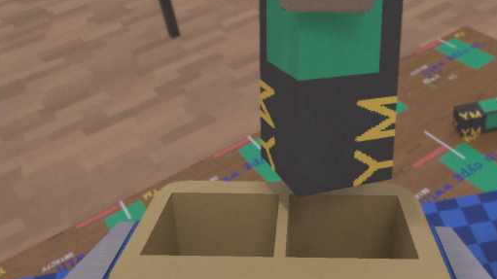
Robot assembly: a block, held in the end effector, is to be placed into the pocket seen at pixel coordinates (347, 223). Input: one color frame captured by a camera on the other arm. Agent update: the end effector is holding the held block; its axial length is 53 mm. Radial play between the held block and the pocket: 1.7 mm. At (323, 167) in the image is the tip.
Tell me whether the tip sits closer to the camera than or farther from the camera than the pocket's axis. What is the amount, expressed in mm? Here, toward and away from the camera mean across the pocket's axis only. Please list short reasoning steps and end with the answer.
Tip at (323, 167), pocket at (347, 223)
Gap along the axis ≈ 8.4 mm
Pushed straight in, it lands at (322, 199)
Its miss has a component of 22.7 px farther from the camera
Scale that way ≈ 2.13 px/mm
Offset = 22.7 / 2.13 = 10.7 mm
So: 10.7 mm farther
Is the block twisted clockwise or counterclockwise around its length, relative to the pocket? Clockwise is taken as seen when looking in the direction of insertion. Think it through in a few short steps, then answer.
Across its tip, its midline runs from (277, 175) to (366, 160)
Matched to the pocket, that would run from (274, 166) to (372, 168)
So it's rolled about 24° counterclockwise
So: Counterclockwise
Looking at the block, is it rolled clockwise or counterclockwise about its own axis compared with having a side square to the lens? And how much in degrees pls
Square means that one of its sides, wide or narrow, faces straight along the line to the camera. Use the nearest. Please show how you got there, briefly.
Across its tip, its midline runs from (277, 175) to (366, 160)
Square to the camera, that would run from (274, 166) to (372, 169)
So it's rolled about 26° counterclockwise
So: 26° counterclockwise
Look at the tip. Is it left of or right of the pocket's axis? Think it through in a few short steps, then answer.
Tip at (323, 167), pocket at (347, 223)
Gap along the axis ≈ 8.4 mm
Pushed straight in, it lands at (322, 199)
Its miss has a component of 25.6 px left
Scale that way ≈ 4.28 px/mm
Offset = 25.6 / 4.28 = 6.0 mm
So: Left
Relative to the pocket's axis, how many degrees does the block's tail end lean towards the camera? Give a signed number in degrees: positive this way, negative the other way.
0
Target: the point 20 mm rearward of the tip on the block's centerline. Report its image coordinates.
(325, 87)
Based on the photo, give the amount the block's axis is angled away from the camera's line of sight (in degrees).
65
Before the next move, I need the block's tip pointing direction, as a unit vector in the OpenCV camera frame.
[-0.01, 0.96, 0.27]
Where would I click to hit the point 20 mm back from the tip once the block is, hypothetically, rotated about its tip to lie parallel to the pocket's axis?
(325, 87)
